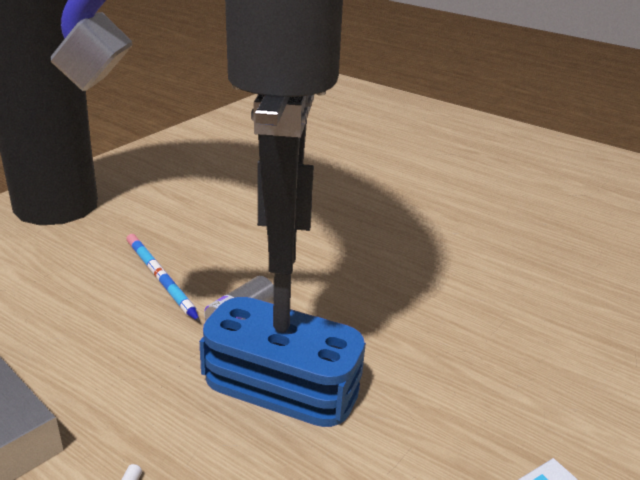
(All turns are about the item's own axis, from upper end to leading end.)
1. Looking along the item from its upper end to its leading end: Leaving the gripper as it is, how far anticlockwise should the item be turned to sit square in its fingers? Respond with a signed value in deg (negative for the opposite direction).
0
